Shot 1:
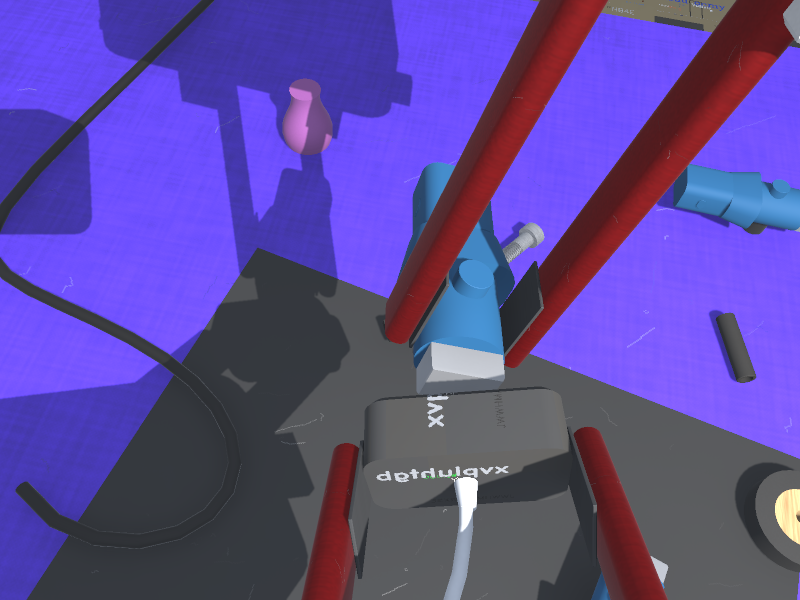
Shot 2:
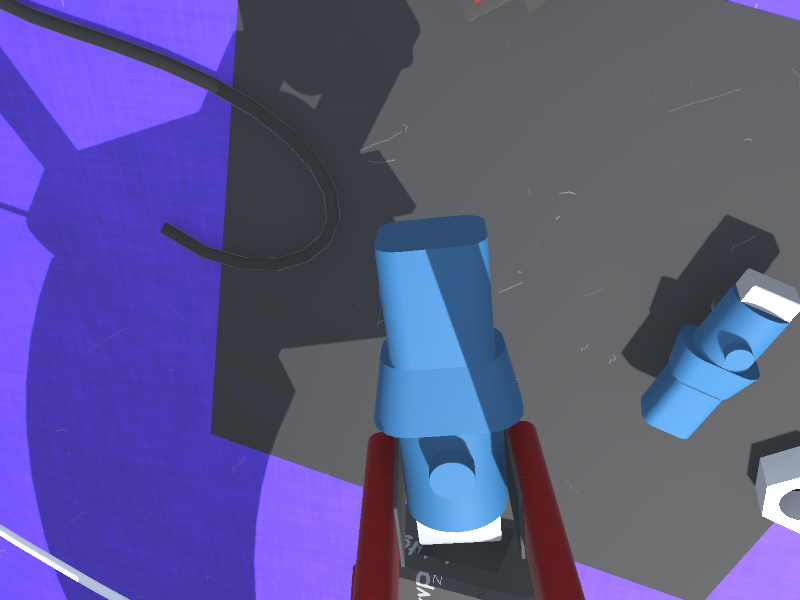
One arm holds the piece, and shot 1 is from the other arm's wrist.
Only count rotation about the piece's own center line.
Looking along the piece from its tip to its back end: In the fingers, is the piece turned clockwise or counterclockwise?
Counterclockwise

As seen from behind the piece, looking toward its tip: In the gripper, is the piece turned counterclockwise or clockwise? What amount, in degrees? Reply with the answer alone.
2.2° clockwise

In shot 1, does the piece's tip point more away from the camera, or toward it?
Toward
